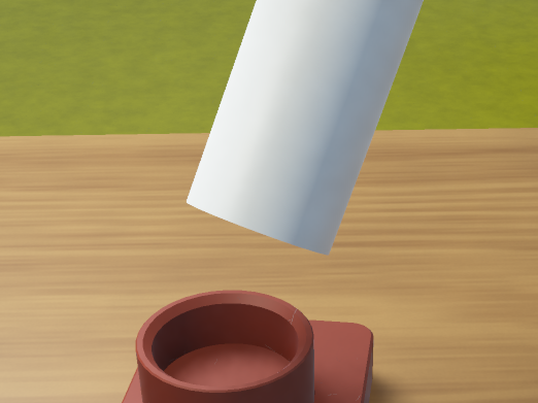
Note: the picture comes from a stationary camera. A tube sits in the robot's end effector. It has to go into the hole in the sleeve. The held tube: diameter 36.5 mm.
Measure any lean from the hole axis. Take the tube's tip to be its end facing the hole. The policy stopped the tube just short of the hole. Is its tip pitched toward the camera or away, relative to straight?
Its tip is pitched toward the camera.
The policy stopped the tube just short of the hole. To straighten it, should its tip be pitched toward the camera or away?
Its tip should be pitched away from the camera.
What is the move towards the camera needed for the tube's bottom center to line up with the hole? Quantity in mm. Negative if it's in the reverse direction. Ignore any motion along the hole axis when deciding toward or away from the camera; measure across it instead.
4.5
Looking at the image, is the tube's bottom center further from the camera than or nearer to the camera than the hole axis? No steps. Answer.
further
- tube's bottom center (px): [258, 228]
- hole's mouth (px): [224, 336]
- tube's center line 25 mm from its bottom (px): [293, 129]
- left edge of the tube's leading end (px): [186, 201]
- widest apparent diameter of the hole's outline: 147 px
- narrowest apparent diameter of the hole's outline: 83 px
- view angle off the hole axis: 55.4 deg
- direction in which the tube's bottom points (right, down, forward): [-0.35, 0.93, 0.15]
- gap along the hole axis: 28.1 mm
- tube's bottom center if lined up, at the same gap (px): [217, 239]
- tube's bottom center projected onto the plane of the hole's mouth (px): [262, 324]
